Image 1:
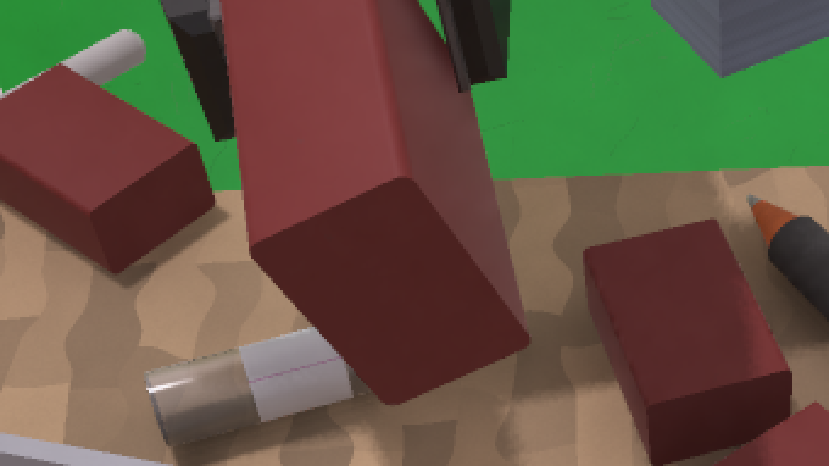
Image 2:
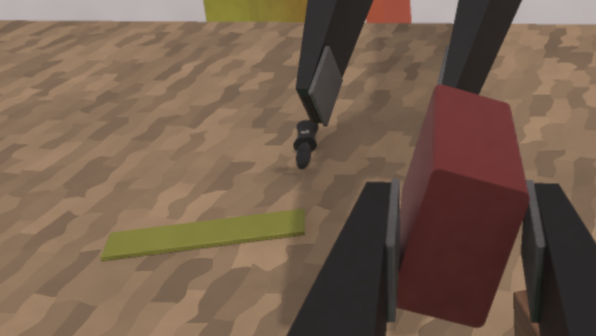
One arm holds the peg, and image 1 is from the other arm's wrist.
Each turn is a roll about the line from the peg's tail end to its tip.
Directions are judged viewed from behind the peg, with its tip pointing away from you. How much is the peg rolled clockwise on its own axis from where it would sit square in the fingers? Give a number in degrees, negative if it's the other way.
16
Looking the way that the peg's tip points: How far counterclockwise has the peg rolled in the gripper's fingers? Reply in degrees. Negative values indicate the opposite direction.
-16
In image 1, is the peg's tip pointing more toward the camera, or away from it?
Toward
